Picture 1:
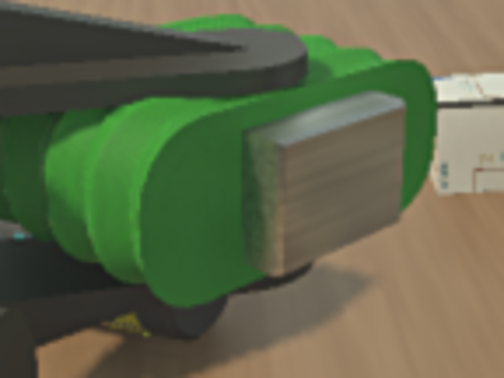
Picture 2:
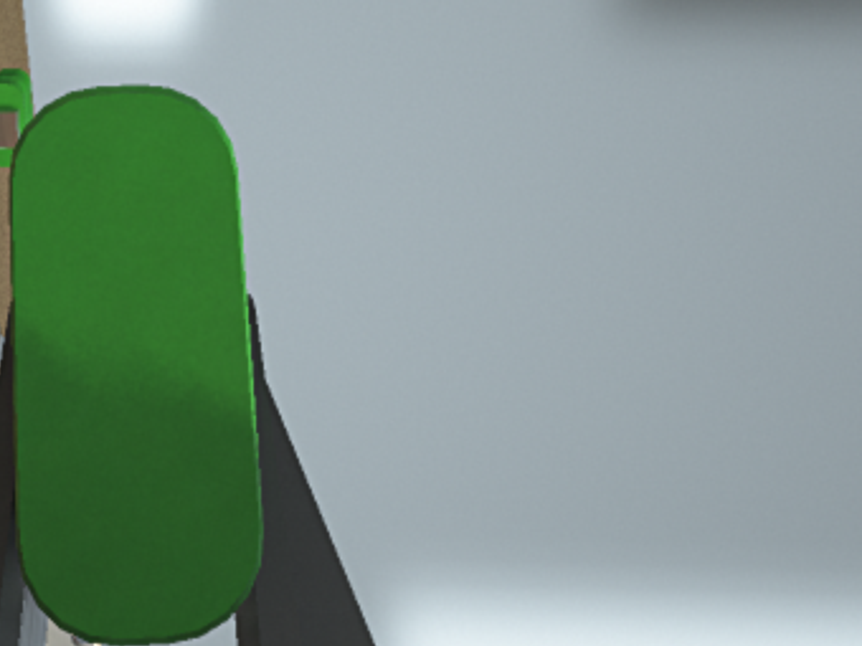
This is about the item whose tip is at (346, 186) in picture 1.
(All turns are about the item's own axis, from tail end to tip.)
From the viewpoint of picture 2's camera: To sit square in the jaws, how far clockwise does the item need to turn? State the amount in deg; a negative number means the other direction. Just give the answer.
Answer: 3.5

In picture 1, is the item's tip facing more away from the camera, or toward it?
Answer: toward
